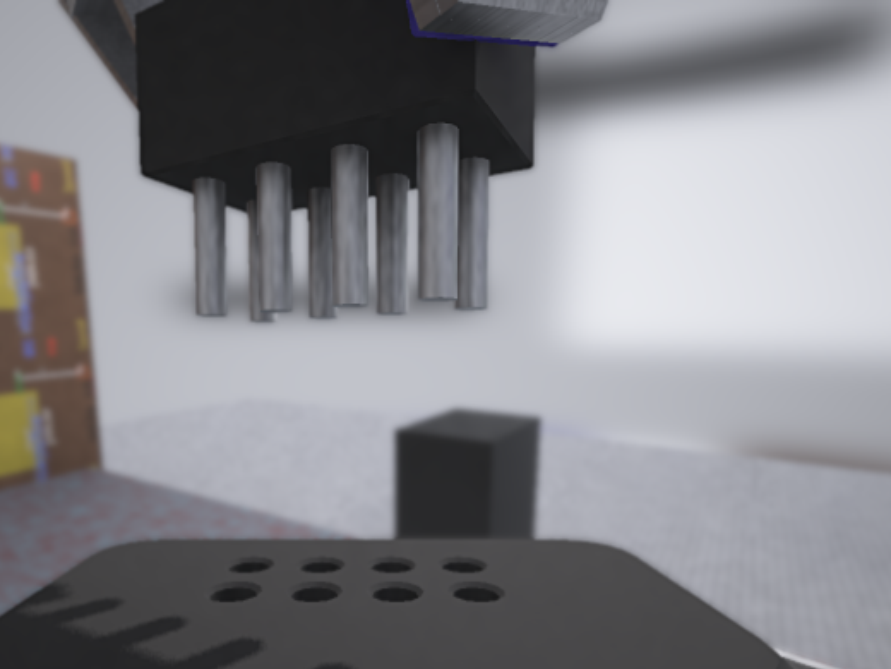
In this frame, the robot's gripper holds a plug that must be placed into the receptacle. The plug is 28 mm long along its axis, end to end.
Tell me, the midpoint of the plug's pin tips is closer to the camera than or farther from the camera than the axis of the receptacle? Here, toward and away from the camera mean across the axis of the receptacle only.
Closer
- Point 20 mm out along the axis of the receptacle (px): (355, 387)

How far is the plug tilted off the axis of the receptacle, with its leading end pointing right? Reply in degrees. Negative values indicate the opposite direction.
0
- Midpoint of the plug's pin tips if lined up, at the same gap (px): (355, 317)

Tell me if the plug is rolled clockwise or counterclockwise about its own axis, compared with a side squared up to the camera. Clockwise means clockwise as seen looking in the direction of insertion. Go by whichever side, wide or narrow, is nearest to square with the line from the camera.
Clockwise

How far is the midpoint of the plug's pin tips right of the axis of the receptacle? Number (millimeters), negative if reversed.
-1.9

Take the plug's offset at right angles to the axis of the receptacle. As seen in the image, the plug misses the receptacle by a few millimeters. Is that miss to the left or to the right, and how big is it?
To the left, 1.9 mm
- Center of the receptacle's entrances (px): (355, 577)

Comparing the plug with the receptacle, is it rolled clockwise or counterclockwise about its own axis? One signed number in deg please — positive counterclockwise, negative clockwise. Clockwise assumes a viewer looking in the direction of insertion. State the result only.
-29

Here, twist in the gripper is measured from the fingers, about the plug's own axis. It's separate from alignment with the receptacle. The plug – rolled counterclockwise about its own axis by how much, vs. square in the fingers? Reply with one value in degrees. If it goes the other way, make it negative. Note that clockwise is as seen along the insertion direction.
27
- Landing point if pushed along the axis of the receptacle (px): (336, 592)
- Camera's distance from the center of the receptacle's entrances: 6.3 cm
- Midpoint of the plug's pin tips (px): (335, 312)
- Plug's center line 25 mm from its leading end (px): (333, 39)
